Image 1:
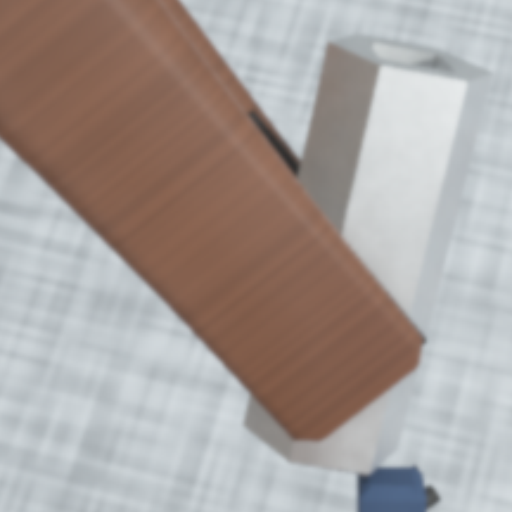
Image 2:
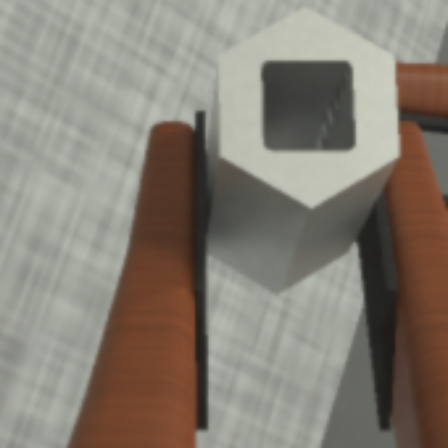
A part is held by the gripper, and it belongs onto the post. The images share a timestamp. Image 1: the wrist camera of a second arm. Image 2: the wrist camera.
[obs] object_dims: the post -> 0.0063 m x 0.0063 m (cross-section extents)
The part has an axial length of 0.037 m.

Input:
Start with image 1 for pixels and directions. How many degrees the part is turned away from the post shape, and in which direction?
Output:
7° counterclockwise
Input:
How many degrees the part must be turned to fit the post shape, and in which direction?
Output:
7° clockwise
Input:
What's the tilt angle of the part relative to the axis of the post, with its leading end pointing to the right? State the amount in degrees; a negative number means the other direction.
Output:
-12
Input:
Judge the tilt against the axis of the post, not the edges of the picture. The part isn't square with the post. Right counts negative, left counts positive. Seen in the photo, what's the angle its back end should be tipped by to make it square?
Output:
12°
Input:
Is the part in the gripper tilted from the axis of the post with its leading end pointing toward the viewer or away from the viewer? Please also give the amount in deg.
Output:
0 deg
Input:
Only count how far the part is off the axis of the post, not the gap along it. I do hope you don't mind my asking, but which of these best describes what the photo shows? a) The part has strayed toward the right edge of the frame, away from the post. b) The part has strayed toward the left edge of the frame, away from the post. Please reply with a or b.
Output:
b
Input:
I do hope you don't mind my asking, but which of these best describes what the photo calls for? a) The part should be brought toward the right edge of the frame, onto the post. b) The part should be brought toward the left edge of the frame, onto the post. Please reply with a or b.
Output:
a
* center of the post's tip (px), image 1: [391, 475]
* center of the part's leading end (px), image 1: [320, 440]
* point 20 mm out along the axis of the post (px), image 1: [393, 273]
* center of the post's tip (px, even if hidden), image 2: [284, 138]
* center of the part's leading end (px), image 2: [275, 211]
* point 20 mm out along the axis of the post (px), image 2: [293, 131]
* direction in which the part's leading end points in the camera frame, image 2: [-0.02, 0.42, 0.91]
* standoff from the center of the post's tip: 3.5 mm
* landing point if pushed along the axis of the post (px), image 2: [273, 210]
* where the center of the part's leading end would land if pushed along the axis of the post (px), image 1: [320, 474]
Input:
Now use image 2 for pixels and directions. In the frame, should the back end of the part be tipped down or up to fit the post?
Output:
down
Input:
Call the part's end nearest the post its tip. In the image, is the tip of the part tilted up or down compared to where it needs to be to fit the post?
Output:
down
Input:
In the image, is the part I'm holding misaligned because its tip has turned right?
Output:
No
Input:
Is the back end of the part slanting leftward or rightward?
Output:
It slants rightward.
